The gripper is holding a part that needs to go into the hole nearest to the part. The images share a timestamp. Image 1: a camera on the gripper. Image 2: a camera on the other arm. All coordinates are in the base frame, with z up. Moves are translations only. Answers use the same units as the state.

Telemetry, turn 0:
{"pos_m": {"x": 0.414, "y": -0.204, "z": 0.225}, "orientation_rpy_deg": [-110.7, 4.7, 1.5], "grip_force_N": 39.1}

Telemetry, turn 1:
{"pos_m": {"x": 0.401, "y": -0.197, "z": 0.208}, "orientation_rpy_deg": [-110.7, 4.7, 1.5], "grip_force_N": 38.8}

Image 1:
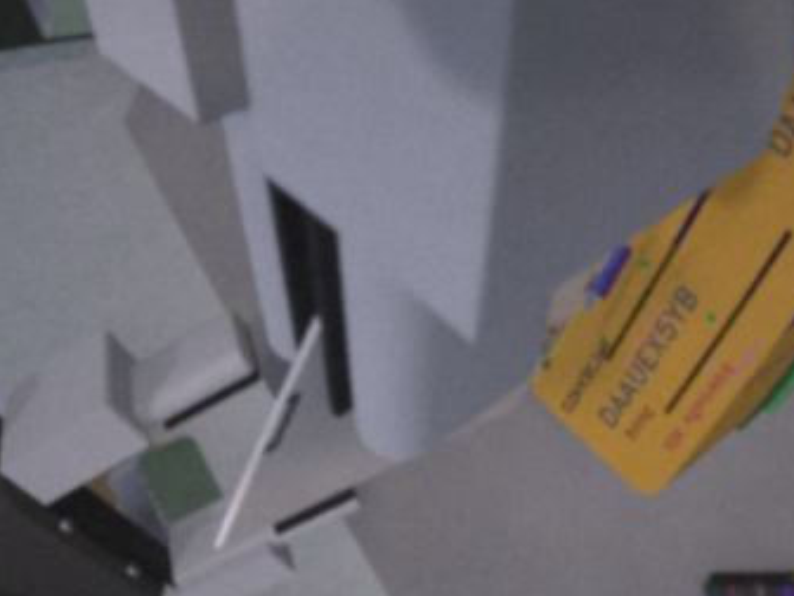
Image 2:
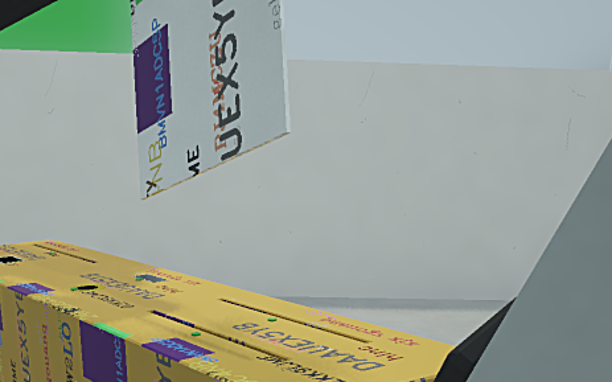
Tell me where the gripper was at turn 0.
{"x": 0.414, "y": -0.204, "z": 0.225}
